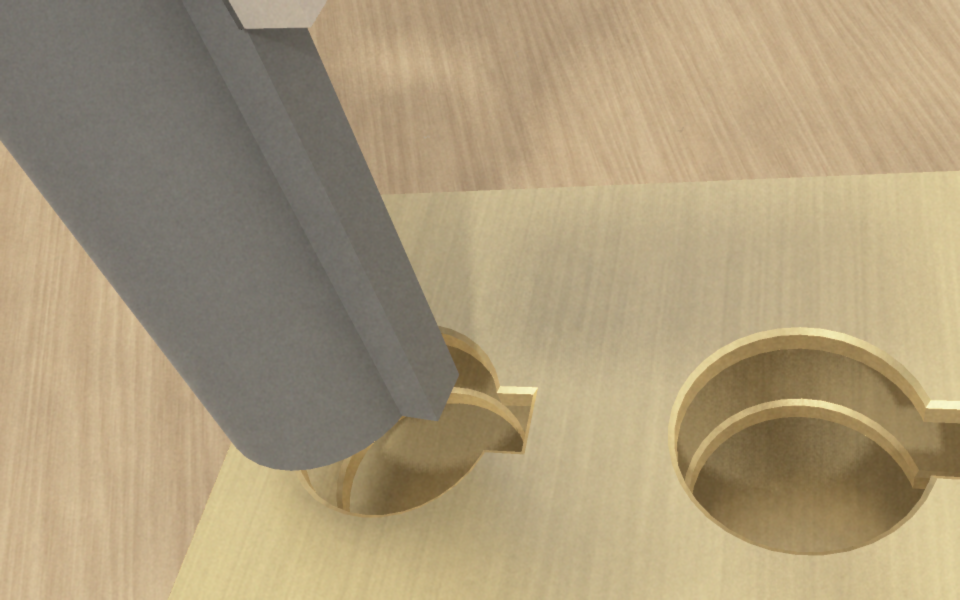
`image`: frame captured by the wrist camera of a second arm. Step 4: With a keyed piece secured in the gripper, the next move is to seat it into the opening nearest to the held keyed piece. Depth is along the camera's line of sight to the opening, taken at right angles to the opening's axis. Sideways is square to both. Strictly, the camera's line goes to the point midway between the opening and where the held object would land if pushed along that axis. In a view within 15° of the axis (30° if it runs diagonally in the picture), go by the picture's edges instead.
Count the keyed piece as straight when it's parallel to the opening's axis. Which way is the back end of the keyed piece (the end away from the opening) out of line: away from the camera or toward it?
Away from the camera

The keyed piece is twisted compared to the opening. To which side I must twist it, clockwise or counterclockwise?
Counterclockwise

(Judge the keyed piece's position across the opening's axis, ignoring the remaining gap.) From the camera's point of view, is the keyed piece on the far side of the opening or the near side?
The far side

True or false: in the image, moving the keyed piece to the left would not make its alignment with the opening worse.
False

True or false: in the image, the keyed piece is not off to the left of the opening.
False

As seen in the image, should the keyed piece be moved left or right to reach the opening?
Right

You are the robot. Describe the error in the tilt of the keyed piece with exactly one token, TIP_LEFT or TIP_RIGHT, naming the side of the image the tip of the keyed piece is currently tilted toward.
TIP_LEFT

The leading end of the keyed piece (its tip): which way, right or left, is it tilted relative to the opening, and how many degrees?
Left, 3°
